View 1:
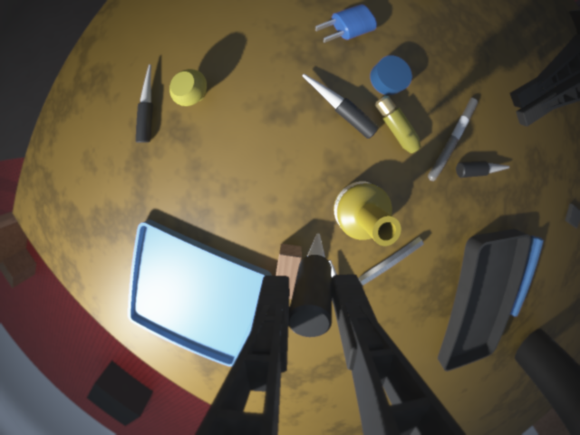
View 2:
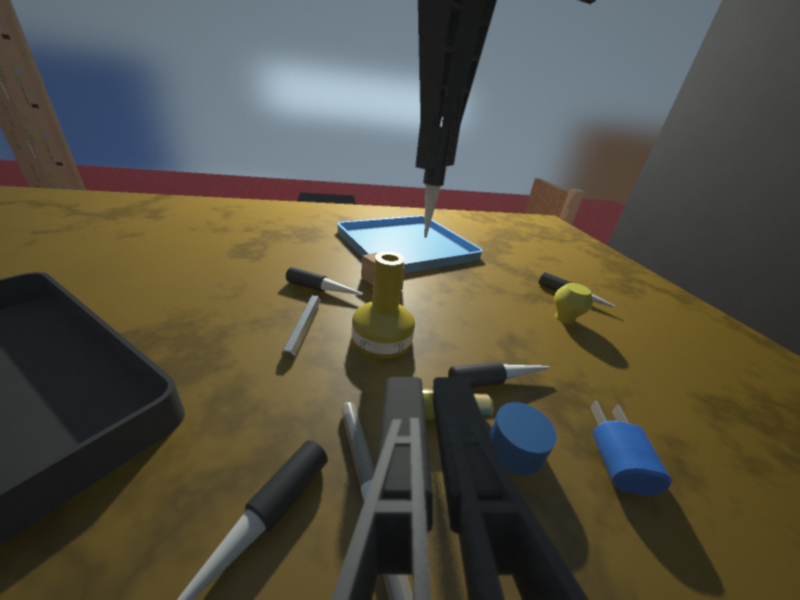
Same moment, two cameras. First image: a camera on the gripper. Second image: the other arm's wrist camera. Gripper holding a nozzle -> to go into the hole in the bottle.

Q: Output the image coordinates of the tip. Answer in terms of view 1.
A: [318, 235]
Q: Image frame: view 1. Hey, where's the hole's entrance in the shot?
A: [386, 231]
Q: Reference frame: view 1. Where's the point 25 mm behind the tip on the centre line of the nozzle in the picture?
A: [316, 255]
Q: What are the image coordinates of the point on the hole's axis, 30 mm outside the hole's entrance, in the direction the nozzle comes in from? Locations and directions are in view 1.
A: [407, 249]
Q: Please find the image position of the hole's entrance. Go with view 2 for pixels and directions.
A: [390, 257]
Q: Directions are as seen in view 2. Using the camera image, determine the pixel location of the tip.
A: [425, 237]
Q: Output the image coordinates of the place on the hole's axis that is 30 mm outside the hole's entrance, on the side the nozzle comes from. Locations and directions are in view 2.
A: [394, 211]
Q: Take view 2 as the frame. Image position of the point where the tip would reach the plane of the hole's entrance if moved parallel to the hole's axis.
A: [424, 241]
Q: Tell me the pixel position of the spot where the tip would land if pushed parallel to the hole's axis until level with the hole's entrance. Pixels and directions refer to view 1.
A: [317, 233]
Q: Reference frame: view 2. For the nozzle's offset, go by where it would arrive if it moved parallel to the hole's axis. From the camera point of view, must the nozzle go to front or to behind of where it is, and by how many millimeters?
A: To front, 35.9 mm
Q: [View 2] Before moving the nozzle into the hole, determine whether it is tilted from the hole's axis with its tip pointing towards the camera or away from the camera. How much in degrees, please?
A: 8° towards
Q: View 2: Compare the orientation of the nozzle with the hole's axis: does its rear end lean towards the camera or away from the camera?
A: away
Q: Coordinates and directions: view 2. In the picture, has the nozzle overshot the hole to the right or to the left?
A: It has overshot to the right.
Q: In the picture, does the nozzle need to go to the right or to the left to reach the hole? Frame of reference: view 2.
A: It needs to go to the left.
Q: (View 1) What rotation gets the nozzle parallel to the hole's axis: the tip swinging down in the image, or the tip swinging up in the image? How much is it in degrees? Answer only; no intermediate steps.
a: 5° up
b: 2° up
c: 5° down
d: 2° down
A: c
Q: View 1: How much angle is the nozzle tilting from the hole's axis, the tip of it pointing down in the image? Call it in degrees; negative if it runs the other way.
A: -5
